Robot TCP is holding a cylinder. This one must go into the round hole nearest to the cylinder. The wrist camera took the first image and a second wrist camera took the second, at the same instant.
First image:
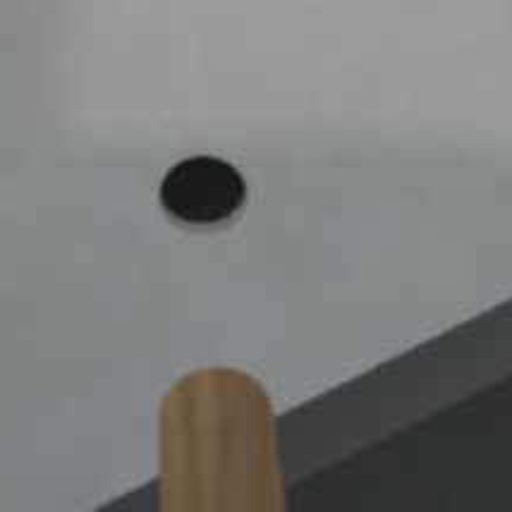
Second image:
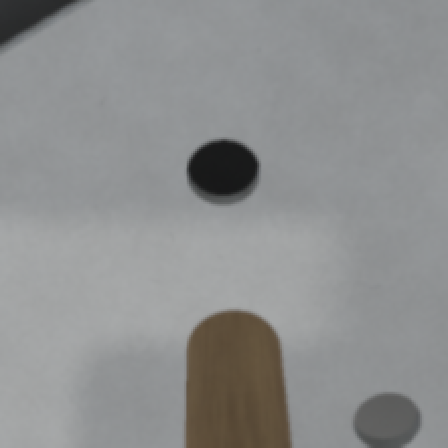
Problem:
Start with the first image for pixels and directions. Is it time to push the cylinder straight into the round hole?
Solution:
Yes. It's lined up and straight, so push it straight in.
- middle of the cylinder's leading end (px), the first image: (215, 415)
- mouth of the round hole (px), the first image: (203, 195)
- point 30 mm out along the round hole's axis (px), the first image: (217, 424)
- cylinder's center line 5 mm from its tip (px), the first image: (219, 469)
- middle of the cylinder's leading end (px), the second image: (234, 351)
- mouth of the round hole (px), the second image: (223, 172)
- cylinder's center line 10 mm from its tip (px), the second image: (237, 441)
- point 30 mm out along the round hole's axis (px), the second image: (233, 356)
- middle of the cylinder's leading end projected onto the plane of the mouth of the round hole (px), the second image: (223, 173)
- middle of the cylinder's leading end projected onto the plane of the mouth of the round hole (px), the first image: (202, 195)
